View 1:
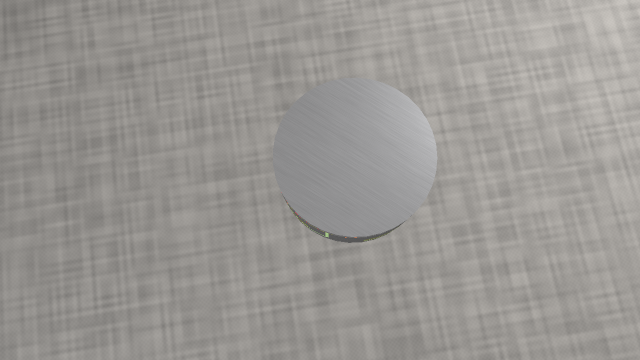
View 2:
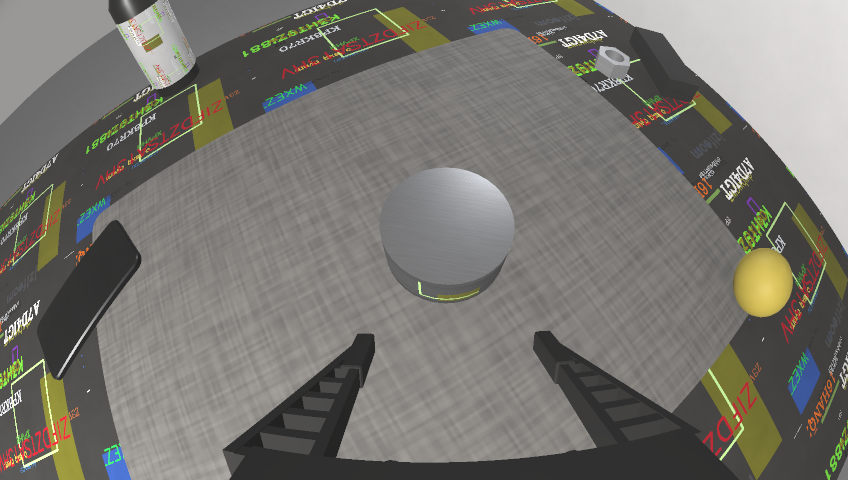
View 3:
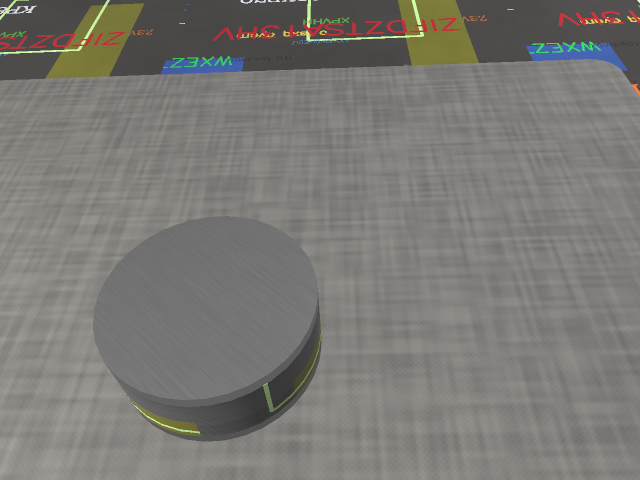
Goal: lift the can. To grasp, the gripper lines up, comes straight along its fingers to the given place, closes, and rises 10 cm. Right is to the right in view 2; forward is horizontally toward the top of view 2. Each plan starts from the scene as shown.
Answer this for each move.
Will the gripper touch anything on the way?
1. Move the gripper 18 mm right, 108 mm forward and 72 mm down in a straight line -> Yes
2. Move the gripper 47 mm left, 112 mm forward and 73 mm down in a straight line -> Yes
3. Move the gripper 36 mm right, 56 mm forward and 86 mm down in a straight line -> Yes
